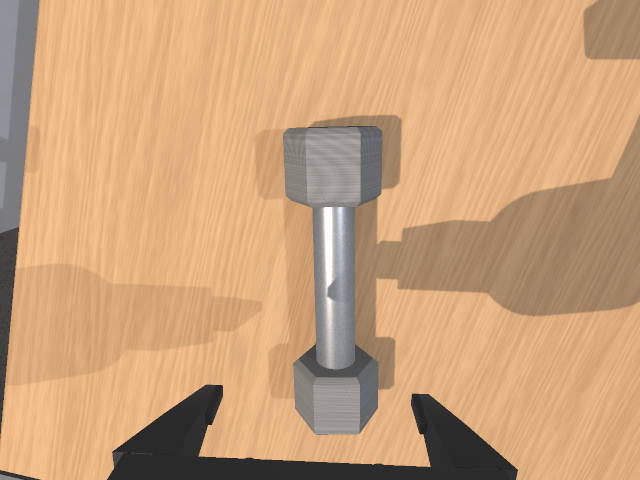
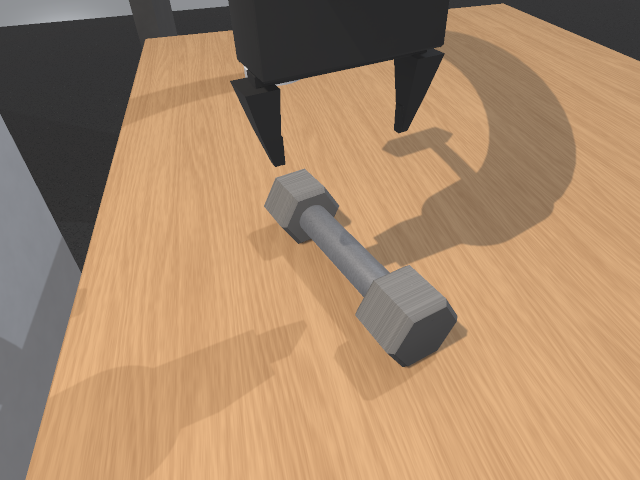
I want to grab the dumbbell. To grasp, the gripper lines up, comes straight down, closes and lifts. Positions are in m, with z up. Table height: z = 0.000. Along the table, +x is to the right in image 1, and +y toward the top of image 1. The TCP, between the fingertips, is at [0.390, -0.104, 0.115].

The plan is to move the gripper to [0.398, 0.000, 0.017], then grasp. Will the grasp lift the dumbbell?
No.
